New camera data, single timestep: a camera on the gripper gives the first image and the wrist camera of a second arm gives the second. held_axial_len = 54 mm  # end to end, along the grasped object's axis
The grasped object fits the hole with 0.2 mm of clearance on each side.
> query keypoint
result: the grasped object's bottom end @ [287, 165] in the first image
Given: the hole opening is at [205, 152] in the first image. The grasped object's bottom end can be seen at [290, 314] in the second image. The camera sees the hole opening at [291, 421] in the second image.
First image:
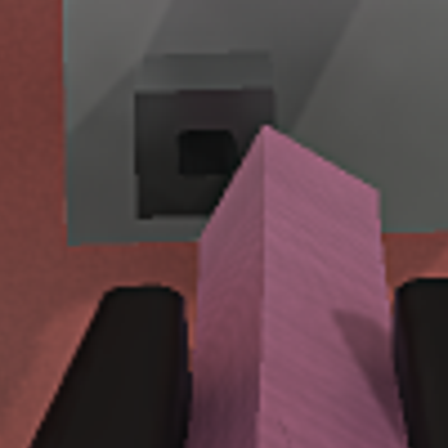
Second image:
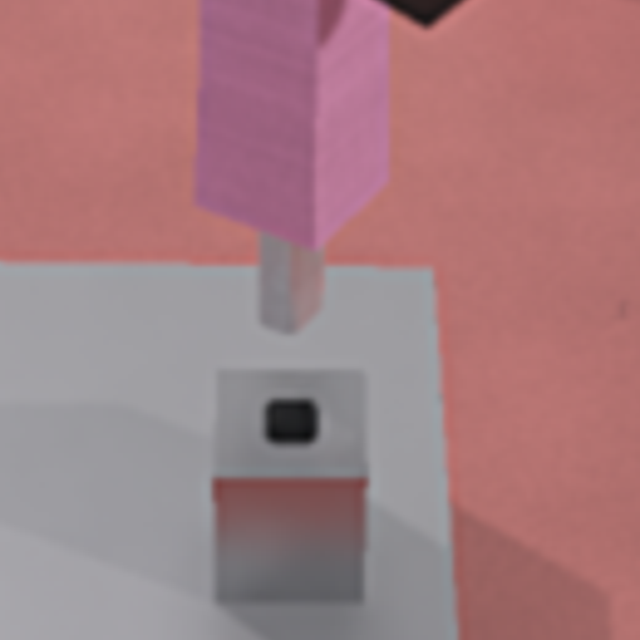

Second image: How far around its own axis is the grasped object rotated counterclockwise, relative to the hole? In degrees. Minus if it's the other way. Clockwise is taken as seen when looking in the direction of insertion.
-31.6
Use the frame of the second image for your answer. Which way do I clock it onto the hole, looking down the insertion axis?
Counterclockwise
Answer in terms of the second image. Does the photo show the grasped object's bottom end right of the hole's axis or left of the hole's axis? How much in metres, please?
0.0002 m left
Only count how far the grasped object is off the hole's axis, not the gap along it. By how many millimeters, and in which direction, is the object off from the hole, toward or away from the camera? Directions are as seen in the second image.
6.2 mm away from the camera
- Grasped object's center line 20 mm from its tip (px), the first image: [290, 280]
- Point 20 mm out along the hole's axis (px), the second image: [295, 156]
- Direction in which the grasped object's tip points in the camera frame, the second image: [-0.08, 0.80, 0.59]
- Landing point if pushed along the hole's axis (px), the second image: [289, 361]
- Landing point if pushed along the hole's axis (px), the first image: [285, 148]
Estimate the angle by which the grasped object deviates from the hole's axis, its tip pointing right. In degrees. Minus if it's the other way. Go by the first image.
+1.5
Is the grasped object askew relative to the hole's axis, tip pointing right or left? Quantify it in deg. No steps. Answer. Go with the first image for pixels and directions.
1.5 deg right
